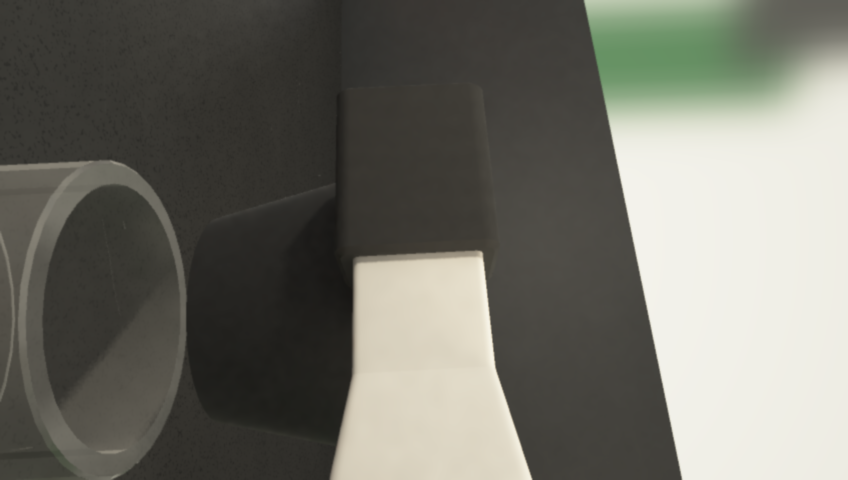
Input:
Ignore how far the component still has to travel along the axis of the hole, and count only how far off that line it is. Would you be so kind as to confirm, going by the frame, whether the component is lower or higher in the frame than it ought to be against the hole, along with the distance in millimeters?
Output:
Lower, 1.0 mm
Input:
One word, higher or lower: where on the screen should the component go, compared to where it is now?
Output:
higher
